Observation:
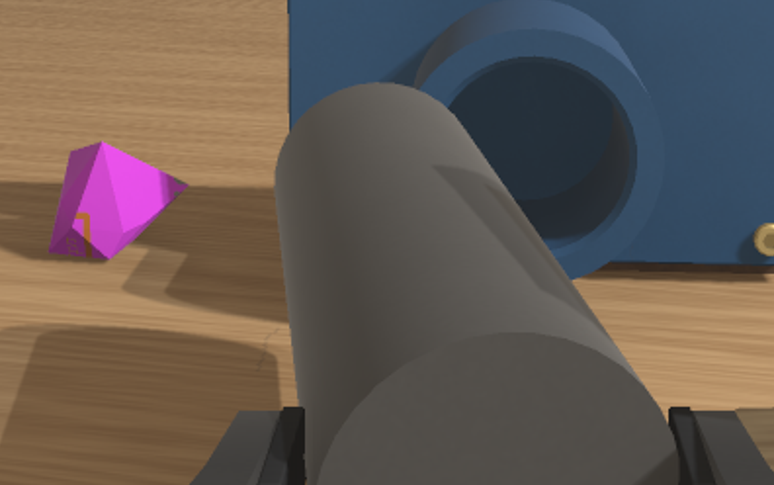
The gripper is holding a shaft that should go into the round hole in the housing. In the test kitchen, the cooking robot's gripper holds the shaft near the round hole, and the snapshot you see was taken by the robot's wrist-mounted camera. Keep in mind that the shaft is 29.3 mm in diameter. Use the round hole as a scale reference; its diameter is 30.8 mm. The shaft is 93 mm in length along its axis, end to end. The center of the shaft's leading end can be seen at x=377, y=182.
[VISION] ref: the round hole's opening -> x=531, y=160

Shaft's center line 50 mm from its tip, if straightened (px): x=341, y=309
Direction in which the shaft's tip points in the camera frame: [-0.18, -0.22, 0.96]
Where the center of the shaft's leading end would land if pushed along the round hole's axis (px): x=386, y=152
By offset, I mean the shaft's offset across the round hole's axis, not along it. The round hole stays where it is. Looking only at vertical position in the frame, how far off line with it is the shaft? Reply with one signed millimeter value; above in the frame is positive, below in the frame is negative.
+1.3 mm
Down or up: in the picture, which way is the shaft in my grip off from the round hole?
up
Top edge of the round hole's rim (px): x=532, y=63
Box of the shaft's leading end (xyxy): [274, 83, 477, 279]
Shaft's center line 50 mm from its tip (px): x=425, y=309
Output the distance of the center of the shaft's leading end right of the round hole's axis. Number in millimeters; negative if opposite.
-22.6
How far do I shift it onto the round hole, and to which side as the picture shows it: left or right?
22.6 mm to the right
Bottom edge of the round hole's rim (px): x=530, y=254
